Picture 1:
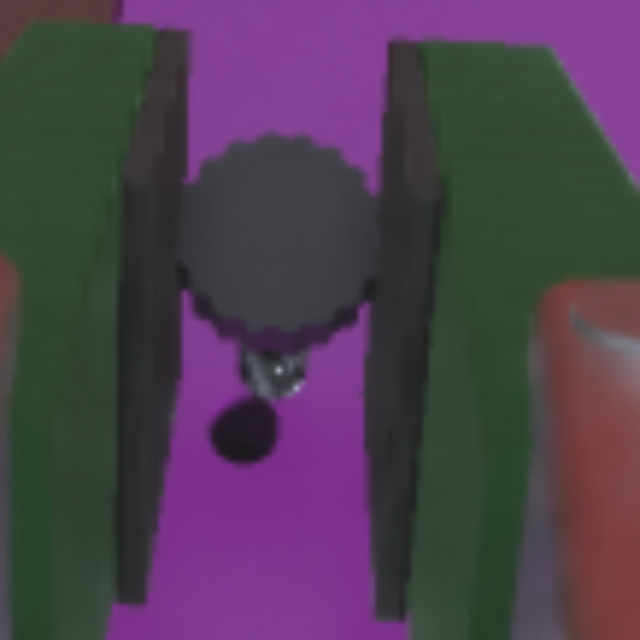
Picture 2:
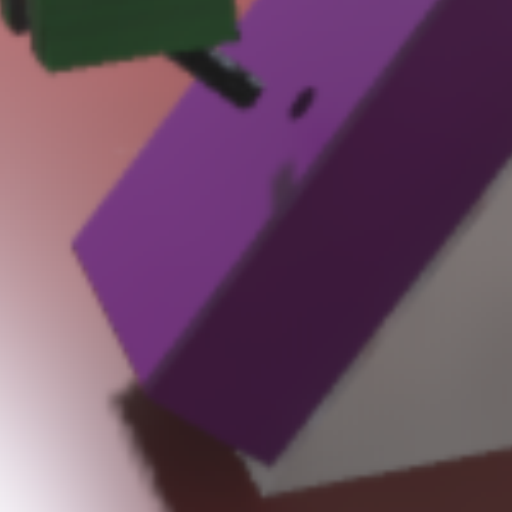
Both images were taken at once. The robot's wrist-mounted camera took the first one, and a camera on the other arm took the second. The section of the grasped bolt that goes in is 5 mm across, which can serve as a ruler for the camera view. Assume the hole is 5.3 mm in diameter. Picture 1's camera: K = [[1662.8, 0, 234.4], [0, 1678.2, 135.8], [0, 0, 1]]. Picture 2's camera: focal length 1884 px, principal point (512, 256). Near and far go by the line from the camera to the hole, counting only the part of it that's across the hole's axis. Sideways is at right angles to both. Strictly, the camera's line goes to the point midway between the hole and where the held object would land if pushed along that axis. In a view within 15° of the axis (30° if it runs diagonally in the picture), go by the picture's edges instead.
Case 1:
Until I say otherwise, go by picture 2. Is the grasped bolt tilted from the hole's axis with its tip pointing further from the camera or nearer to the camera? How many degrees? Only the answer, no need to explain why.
0.0°

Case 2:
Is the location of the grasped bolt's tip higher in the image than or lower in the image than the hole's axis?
Lower

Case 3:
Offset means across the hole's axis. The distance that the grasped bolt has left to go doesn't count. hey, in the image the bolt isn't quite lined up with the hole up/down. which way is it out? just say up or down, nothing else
down

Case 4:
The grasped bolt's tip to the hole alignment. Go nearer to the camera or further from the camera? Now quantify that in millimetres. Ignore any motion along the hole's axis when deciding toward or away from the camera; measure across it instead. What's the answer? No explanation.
Nearer, 1.9 mm

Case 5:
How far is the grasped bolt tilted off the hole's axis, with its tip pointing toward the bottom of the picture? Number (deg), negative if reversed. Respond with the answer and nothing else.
0.0

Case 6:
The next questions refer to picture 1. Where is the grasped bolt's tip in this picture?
(272, 366)

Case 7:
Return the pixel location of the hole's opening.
(243, 428)

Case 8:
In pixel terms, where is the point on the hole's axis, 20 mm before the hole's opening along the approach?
(243, 341)

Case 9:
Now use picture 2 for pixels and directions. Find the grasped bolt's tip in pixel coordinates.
(252, 96)

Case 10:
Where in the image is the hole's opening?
(302, 103)

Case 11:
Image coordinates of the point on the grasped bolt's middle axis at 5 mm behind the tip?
(222, 75)

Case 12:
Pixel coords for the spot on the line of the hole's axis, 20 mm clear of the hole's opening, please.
(181, 16)

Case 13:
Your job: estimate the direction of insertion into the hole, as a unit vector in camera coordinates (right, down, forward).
[0.70, 0.50, 0.51]

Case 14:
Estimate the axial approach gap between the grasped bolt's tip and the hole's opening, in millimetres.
5.4 mm

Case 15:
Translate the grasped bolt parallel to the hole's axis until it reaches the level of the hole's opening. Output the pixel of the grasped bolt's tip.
(284, 118)

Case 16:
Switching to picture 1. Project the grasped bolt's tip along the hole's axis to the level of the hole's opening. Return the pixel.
(271, 388)

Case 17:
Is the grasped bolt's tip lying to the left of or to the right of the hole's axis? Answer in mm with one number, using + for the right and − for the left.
1.9

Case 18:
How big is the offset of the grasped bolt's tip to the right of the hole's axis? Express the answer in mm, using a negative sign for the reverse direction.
1.9
